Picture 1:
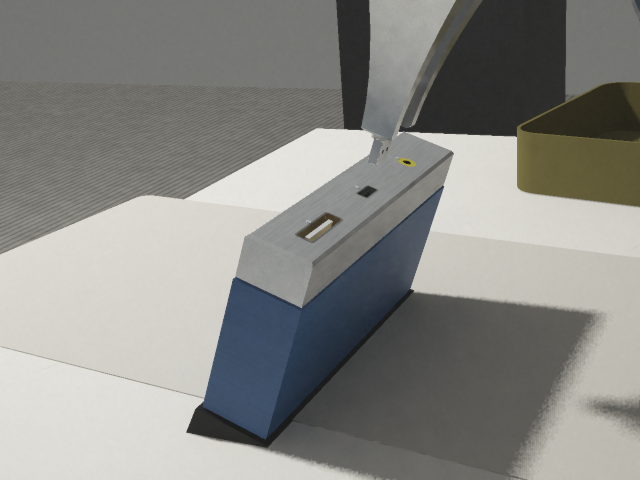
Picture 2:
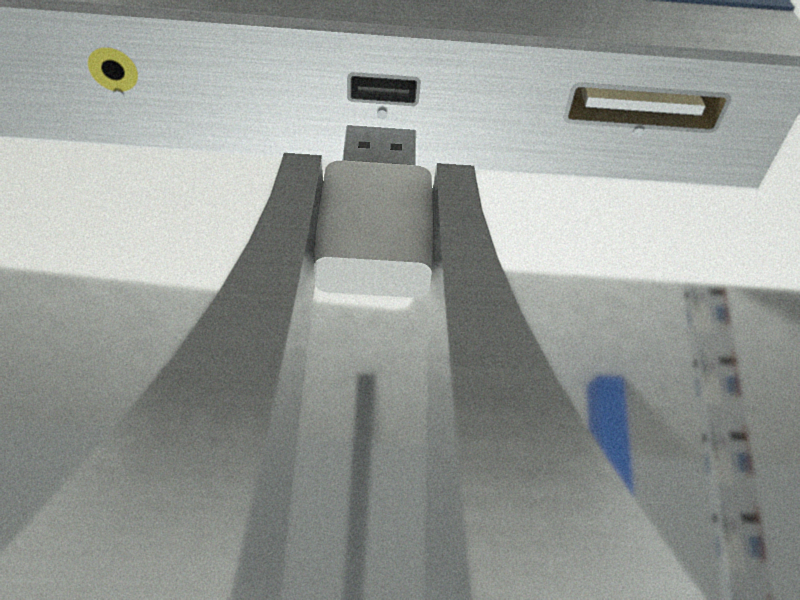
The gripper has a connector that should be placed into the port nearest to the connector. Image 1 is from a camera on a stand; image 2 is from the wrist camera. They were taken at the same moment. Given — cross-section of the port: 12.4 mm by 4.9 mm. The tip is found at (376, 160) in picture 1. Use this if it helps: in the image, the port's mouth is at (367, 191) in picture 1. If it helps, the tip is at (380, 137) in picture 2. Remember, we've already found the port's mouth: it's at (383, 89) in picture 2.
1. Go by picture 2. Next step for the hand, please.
It's lined up and straight, so slide it straight in.
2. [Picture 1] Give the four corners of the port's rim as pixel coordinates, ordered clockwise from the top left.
(357, 193), (367, 185), (377, 189), (366, 197)
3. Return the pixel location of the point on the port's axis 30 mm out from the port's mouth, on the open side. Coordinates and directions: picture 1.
(385, 130)
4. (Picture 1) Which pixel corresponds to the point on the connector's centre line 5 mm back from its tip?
(379, 150)
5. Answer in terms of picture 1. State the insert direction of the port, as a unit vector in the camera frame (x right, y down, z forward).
[-0.24, 0.86, 0.45]
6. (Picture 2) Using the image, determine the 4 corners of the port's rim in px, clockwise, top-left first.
(350, 75), (417, 80), (415, 103), (350, 98)
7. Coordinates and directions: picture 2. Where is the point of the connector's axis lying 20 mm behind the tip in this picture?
(376, 212)
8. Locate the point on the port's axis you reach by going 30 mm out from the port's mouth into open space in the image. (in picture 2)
(377, 190)
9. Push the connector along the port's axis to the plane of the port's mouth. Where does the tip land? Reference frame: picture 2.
(383, 88)
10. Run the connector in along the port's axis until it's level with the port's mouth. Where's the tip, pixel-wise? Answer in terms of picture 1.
(367, 191)
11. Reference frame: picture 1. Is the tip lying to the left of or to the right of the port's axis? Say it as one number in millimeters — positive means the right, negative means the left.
0.1
